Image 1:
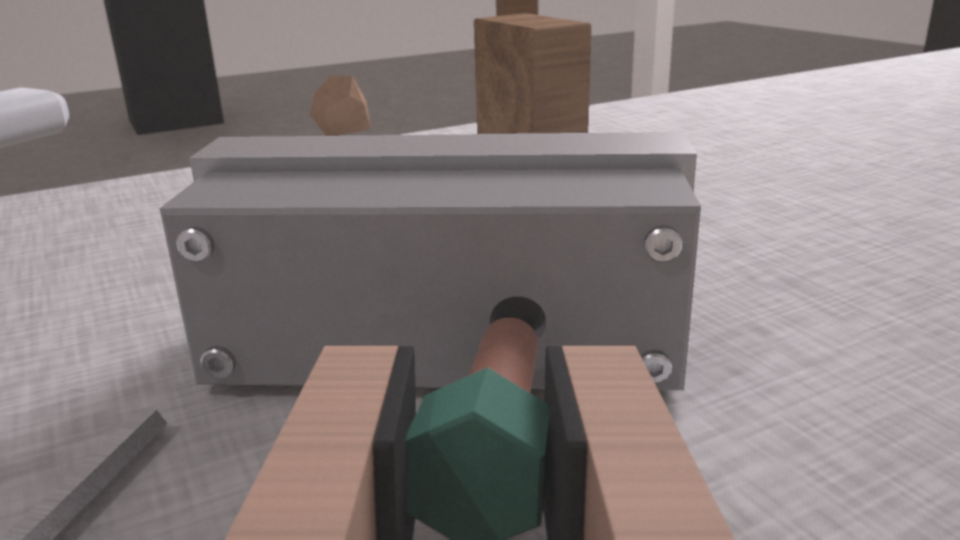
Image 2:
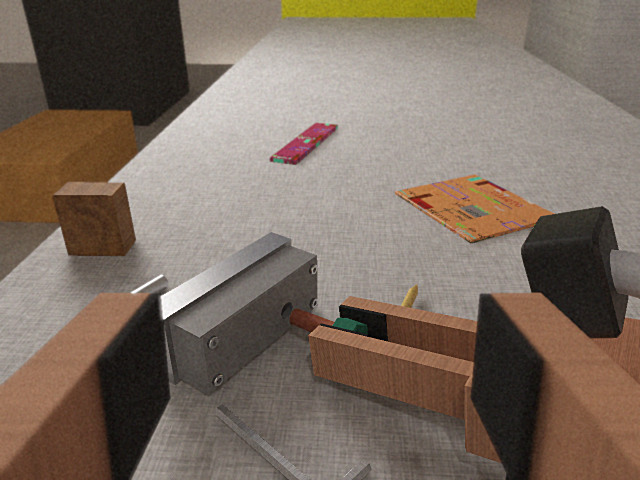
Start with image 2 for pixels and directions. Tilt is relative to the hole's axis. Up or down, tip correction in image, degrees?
Up 2°

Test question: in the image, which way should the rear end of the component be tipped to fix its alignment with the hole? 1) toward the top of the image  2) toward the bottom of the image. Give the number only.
2

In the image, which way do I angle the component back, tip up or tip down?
Tip up

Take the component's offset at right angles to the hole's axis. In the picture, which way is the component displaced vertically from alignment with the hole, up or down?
Down

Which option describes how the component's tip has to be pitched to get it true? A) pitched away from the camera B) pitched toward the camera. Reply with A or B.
B
